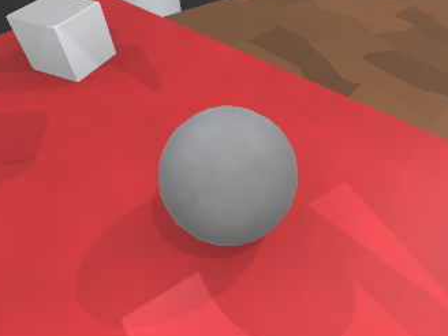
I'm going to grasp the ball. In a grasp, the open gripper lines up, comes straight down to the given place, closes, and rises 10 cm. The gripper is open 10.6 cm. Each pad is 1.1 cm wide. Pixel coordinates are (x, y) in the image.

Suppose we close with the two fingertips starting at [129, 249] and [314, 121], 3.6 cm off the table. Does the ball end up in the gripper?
Yes.
